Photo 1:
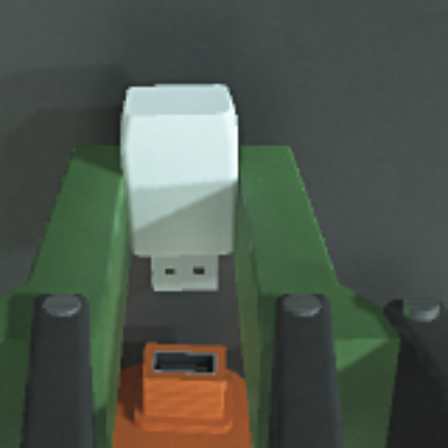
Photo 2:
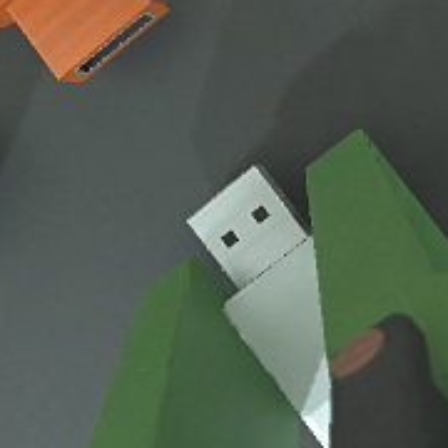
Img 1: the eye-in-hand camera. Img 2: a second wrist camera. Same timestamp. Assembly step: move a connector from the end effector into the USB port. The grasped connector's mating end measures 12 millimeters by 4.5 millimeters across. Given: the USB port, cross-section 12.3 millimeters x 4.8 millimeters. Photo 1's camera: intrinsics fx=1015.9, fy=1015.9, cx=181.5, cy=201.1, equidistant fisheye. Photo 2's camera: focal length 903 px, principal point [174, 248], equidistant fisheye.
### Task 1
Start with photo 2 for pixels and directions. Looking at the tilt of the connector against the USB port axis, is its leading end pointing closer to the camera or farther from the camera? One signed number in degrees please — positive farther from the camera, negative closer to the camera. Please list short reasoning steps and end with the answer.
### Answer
If it were straight, the connector would be seen about 87° from end-on
It's seen about 83° from end-on
Its rear end leans 87 - 83 = 4° closer to the camera, so its leading end points farther from the camera
Answer: 4
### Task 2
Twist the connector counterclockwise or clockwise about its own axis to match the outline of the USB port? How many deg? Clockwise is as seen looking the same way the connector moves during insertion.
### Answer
3° clockwise
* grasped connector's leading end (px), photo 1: [185, 282]
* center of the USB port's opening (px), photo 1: [184, 362]
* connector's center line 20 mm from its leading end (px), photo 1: [182, 207]
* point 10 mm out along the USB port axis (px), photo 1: [185, 330]
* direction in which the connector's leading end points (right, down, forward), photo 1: [0.03, 0.70, 0.71]
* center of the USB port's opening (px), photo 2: [115, 43]
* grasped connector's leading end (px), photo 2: [223, 191]
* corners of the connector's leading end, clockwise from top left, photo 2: [185, 220], [253, 164], [261, 163], [195, 217]
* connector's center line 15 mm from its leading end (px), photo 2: [291, 280]
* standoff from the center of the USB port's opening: 25.6 mm
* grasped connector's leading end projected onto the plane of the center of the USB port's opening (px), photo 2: [112, 42]
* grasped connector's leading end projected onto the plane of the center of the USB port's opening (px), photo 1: [183, 368]
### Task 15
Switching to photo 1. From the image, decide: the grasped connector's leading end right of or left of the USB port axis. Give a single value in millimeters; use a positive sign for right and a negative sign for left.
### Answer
-0.2
